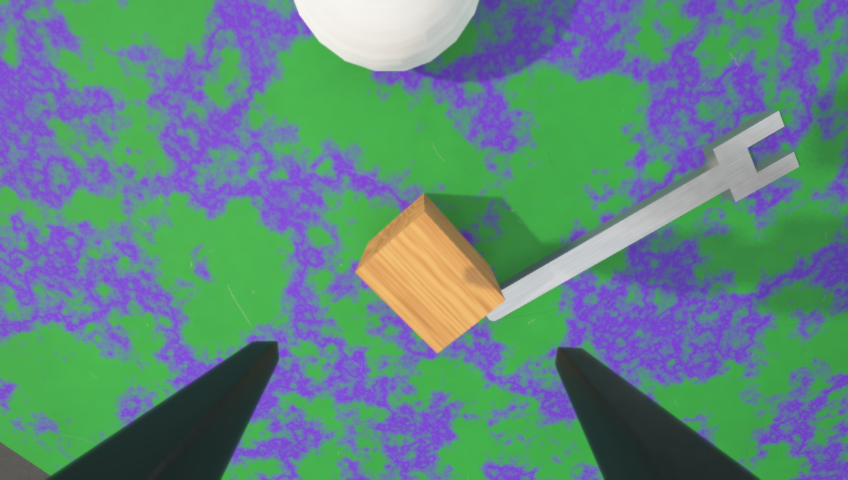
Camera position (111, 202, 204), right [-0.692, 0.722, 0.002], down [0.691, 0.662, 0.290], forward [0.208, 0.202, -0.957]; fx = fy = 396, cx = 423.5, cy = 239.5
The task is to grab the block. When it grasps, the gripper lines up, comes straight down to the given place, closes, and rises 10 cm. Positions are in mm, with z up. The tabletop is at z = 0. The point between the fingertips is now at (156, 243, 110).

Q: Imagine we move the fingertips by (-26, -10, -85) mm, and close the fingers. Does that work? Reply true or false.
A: false
